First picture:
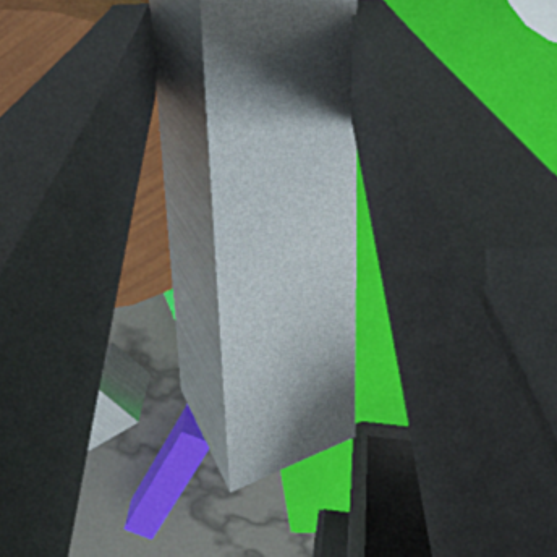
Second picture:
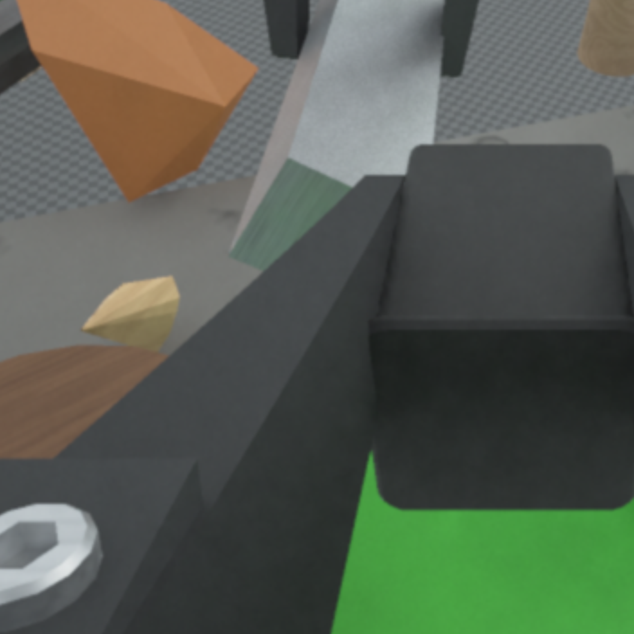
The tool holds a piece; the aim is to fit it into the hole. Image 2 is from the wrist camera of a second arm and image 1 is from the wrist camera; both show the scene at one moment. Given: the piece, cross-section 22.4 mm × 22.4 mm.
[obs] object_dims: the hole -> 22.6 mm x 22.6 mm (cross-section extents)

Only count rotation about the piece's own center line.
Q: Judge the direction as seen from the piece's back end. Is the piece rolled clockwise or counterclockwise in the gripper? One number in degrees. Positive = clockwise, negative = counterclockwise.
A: -24.5
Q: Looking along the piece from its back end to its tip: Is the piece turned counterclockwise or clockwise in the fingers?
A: Counterclockwise
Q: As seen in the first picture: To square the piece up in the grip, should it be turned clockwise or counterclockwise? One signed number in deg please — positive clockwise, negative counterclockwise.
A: 24.5
